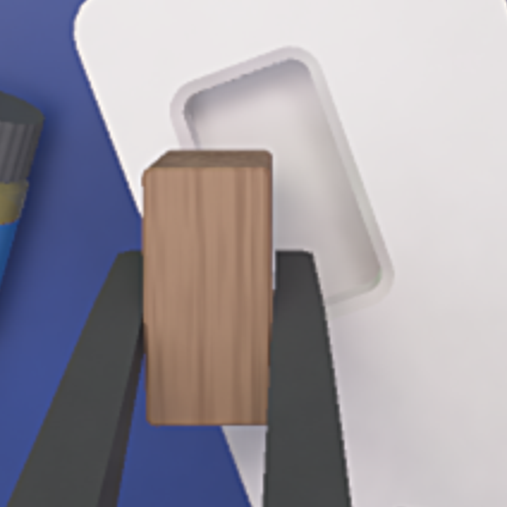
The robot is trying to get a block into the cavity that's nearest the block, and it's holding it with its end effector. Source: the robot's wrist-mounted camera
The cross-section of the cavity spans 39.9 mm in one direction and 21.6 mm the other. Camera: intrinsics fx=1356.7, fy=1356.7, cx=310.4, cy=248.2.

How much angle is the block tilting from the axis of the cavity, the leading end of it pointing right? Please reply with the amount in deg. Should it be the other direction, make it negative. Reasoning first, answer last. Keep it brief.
Leading end at (218, 260)
30 mm back along its center line: (209, 293)
If it were straight, that would be at (198, 291)
The difference has a component of 10.4 px right
At about 7.17 px/mm, that's 10.4 / 7.17 = 1.5 mm
Its rear end leans asin(1.5 / 30) = 3° that way, so its leading end points left
So: -3
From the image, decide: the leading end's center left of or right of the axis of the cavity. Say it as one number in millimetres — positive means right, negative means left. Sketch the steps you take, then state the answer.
Leading end at (218, 260), cavity at (282, 194)
Gap along the axis ≈ 0.7 mm
Pushed straight in, it lands at (219, 260)
Its miss has a component of 63.7 px left
Scale that way ≈ 6.2 px/mm
Offset = 63.7 / 6.2 = 10.3 mm
So: -10.3
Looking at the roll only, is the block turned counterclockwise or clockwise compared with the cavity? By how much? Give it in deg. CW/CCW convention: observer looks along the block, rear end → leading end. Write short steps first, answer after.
Across its leading end, its midline runs from (167, 260) to (269, 260)
Matched to the cavity, that would run from (171, 278) to (266, 243)
So it's rolled about 20° clockwise
So: 20 degrees clockwise
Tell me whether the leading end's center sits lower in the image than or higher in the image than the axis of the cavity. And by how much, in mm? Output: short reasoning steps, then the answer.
Leading end at (218, 260), cavity at (282, 194)
Gap along the axis ≈ 0.7 mm
Pushed straight in, it lands at (219, 260)
Its miss has a component of 66.2 px down in the image
Scale that way ≈ 6.17 px/mm
Offset = 66.2 / 6.17 = 10.7 mm
So: 10.7 mm lower
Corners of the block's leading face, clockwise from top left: (166, 152), (269, 152), (270, 365), (169, 366)
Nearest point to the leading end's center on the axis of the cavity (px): (282, 194)
